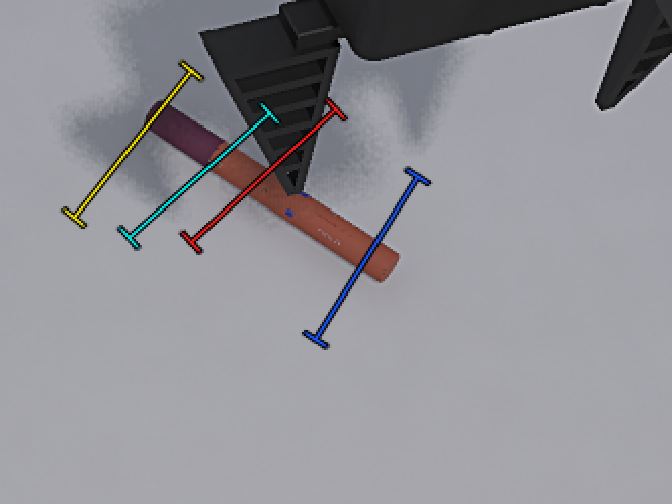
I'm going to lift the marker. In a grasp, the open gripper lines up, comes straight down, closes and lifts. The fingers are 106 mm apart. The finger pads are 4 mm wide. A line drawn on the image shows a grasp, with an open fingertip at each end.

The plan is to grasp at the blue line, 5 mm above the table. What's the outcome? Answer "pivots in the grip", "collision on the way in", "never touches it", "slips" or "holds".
holds
